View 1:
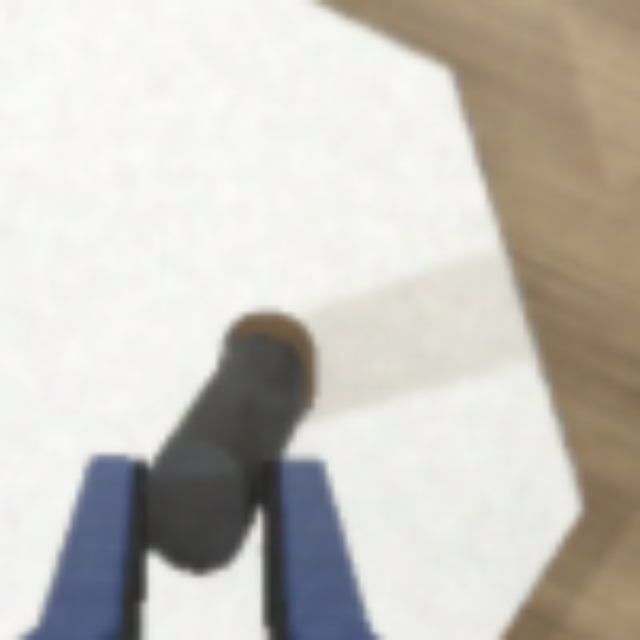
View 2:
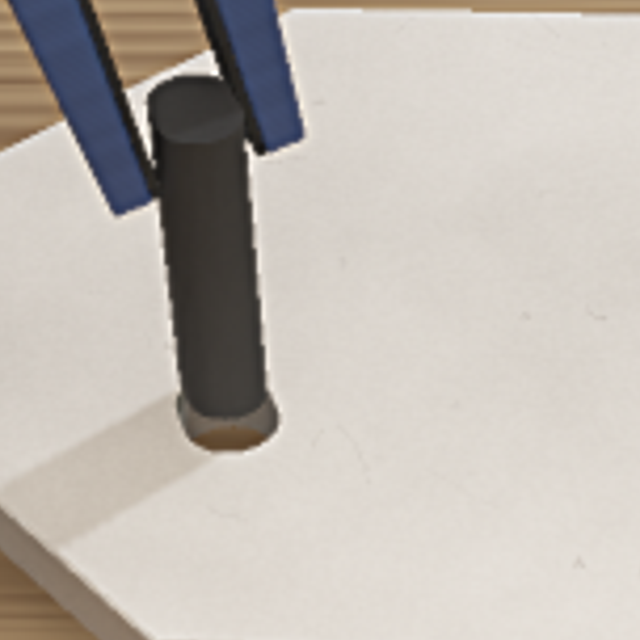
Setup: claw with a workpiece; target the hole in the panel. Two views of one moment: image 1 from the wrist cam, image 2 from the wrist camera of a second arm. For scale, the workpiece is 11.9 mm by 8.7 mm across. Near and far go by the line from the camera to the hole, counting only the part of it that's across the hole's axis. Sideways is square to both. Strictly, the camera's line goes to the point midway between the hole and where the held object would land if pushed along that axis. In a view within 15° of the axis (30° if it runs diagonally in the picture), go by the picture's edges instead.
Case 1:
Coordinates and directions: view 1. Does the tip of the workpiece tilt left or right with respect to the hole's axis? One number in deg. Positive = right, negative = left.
0
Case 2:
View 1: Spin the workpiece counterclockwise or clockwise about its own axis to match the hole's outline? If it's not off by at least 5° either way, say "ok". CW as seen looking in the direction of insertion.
ok
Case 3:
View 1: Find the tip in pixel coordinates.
(261, 389)
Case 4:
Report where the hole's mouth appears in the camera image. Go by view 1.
(267, 373)
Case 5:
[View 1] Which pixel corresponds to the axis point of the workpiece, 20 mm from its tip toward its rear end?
(225, 455)
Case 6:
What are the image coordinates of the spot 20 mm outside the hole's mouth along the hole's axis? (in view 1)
(231, 434)
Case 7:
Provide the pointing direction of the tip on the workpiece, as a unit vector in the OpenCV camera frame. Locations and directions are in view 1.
[0.22, -0.33, 0.92]
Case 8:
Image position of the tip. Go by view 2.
(223, 383)
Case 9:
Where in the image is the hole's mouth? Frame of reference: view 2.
(227, 411)
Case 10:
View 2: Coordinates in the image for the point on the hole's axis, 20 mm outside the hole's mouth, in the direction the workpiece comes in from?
(211, 254)
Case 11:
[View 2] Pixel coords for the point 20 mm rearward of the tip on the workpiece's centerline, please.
(206, 223)
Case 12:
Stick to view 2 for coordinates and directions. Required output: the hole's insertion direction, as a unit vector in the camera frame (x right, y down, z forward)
[0.05, 0.61, 0.79]
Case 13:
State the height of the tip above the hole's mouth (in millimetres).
3
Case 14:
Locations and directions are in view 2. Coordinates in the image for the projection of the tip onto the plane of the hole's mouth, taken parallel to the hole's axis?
(225, 406)
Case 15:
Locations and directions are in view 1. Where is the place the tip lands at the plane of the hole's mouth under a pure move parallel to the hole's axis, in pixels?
(266, 381)
